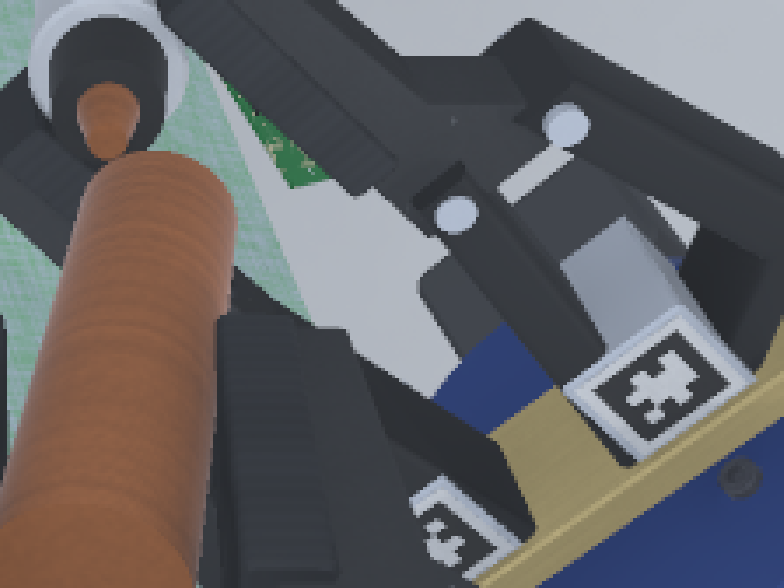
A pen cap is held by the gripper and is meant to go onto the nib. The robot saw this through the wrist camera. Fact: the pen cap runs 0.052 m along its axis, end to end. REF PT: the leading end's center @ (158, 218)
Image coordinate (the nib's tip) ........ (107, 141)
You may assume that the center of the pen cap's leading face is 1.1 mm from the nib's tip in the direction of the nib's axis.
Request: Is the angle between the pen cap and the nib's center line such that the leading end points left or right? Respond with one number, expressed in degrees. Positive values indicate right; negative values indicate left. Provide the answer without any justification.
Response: 7
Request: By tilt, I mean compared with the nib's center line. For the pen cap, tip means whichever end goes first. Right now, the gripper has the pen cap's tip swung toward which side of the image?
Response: Right
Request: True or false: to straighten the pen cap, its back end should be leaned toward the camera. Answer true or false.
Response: true
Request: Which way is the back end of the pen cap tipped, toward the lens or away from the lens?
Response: Away from the lens
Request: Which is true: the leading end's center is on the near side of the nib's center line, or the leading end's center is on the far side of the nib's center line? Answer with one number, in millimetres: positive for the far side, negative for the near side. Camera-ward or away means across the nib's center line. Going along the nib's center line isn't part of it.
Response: 7.7
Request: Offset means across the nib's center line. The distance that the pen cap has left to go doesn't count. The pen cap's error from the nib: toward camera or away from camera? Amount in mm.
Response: Away from camera, 7.7 mm.
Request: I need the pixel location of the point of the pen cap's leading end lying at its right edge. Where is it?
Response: (237, 221)
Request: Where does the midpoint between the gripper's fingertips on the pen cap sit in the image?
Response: (110, 385)
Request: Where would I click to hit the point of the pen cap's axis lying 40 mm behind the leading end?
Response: (107, 481)
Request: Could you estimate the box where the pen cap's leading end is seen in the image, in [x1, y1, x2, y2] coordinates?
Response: [81, 148, 237, 286]
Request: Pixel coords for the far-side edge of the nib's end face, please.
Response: (108, 159)
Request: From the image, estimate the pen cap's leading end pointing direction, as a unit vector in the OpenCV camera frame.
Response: [0.14, -0.43, 0.89]
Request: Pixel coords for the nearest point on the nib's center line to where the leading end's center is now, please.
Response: (107, 145)
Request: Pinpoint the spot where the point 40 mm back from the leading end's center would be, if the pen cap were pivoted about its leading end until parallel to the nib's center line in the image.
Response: (171, 463)
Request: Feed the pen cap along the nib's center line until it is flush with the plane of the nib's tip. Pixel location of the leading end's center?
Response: (158, 213)
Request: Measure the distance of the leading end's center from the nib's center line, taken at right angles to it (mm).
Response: 9.0 mm
